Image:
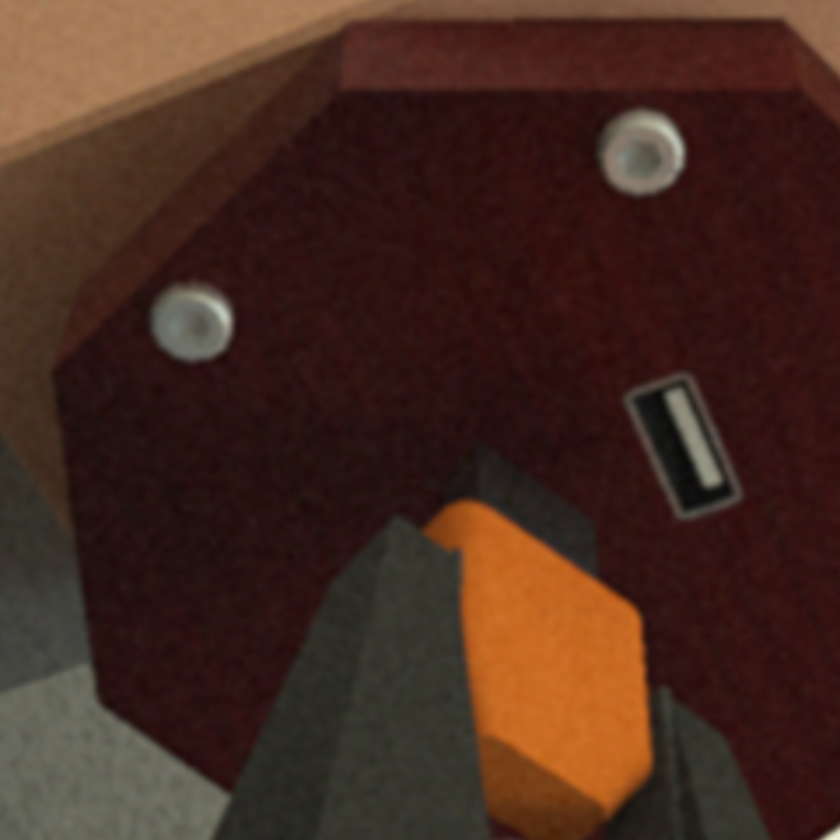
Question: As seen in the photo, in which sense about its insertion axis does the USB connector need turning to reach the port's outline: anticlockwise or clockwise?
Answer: clockwise

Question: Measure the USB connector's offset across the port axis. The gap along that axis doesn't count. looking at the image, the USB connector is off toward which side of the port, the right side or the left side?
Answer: the left side

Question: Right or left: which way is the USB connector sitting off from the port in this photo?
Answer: left

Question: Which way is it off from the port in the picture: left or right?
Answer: Left

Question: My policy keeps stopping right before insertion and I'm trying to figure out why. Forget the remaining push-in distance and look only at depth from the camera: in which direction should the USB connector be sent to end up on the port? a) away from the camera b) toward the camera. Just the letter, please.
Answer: b
